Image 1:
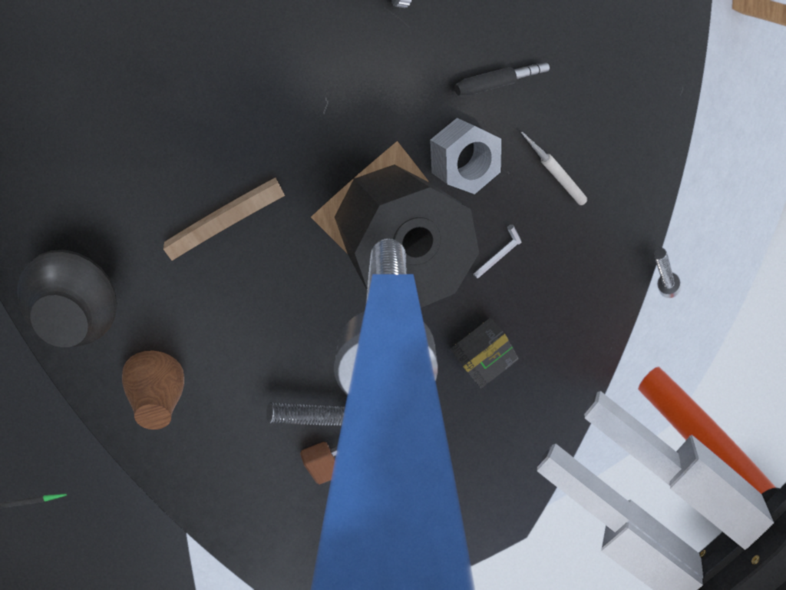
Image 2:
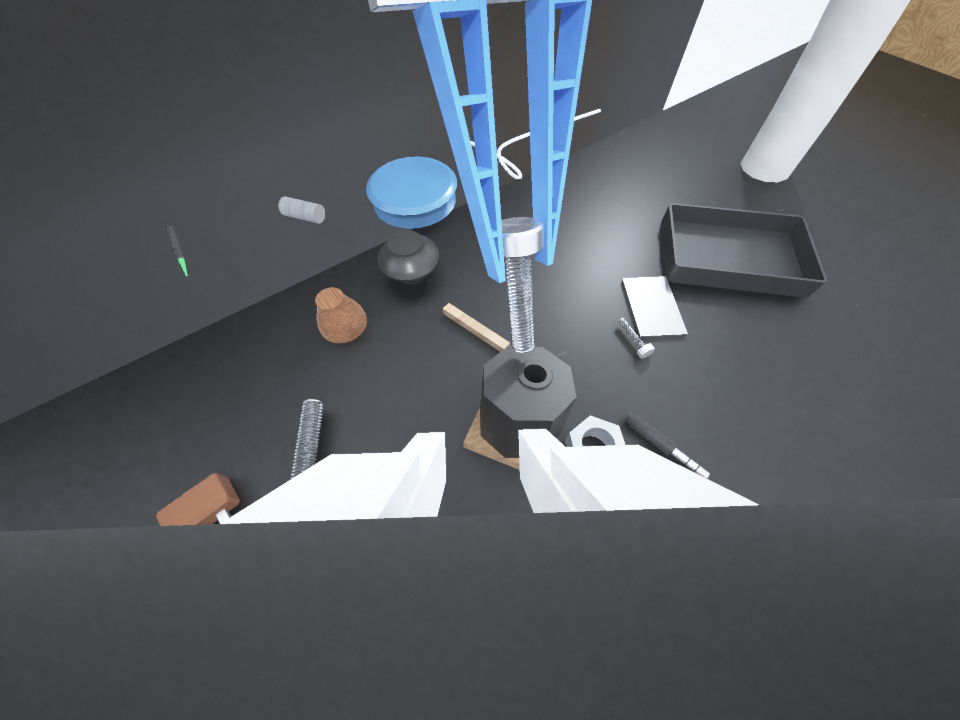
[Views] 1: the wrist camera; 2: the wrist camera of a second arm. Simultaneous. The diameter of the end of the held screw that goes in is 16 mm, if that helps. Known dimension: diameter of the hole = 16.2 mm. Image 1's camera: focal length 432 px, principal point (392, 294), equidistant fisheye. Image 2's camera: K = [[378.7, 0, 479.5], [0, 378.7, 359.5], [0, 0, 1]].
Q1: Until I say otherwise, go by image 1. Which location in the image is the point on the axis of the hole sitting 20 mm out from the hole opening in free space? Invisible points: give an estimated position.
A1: (432, 258)

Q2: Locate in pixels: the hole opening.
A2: (417, 242)

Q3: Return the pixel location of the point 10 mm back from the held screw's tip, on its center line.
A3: (388, 263)

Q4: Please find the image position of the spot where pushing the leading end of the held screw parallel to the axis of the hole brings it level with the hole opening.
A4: (382, 245)

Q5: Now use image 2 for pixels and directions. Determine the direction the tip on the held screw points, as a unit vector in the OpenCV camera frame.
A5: [0.11, 0.79, 0.60]

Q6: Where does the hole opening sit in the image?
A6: (535, 373)

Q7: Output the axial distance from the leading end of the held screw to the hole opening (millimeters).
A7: 9.9

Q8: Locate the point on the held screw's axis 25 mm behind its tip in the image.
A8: (521, 316)

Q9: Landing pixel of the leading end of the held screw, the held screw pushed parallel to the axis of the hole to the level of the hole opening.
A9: (521, 355)

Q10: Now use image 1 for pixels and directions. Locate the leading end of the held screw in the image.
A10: (388, 253)

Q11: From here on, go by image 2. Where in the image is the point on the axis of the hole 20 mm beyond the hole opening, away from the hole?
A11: (540, 355)

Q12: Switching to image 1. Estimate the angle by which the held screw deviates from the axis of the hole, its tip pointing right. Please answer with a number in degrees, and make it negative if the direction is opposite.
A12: 16.9

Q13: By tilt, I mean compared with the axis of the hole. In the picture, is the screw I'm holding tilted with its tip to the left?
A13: No

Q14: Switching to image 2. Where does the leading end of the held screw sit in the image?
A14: (523, 346)

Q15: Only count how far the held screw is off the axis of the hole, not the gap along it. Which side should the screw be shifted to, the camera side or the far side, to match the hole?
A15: The camera side, 12.9 mm.

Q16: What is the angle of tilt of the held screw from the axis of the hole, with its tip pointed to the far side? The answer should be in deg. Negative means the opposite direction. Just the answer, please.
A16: -11.7

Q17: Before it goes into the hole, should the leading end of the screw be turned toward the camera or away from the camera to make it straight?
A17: away
